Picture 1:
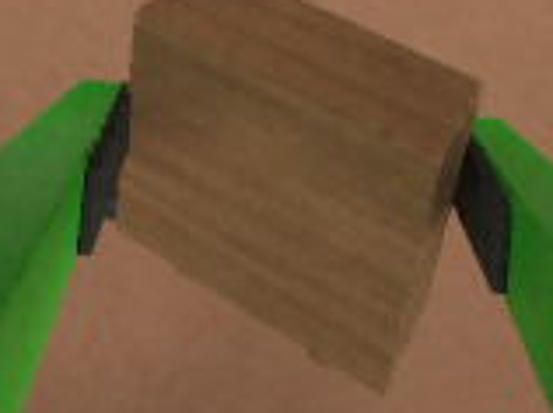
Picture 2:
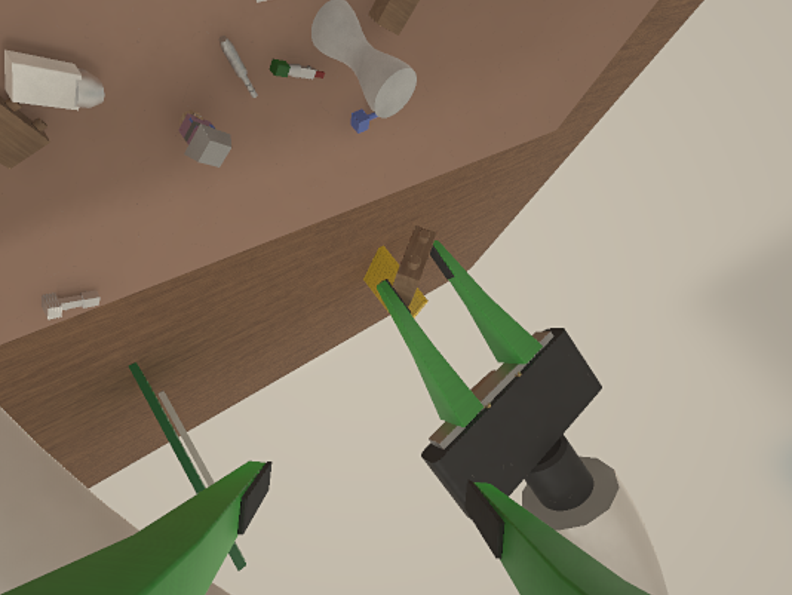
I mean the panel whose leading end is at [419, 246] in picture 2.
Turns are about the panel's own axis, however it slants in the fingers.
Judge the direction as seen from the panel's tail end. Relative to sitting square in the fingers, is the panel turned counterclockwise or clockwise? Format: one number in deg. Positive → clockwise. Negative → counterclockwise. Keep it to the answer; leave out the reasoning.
28

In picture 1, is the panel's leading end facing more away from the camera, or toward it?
Away

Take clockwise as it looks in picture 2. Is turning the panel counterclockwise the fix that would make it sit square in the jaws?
No
